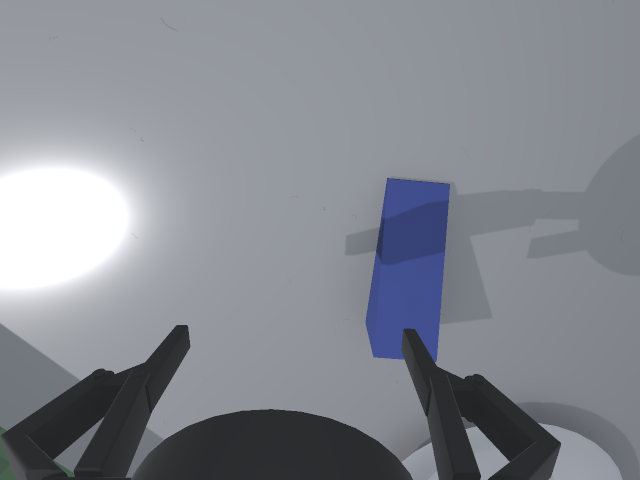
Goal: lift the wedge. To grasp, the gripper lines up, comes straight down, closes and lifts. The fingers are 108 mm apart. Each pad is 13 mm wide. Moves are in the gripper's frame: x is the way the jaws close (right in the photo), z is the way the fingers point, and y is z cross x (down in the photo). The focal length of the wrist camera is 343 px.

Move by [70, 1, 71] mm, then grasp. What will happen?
It's held firmly, and lifts cleanly.
